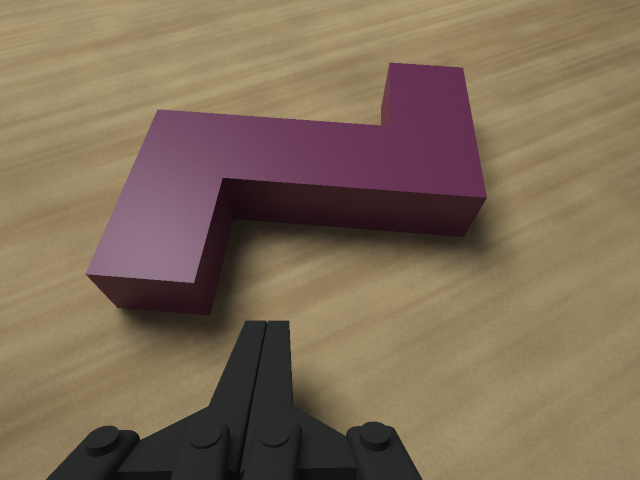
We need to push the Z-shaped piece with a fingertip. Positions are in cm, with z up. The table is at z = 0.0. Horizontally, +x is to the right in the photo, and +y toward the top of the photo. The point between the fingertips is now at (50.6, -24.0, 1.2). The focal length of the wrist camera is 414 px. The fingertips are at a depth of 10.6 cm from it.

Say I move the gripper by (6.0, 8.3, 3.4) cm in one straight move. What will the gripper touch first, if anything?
Nothing

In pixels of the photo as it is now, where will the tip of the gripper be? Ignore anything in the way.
(478, 43)

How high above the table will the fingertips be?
4.6 cm

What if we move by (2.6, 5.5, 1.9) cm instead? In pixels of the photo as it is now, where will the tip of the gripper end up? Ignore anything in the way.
(364, 145)

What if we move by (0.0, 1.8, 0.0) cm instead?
(274, 291)
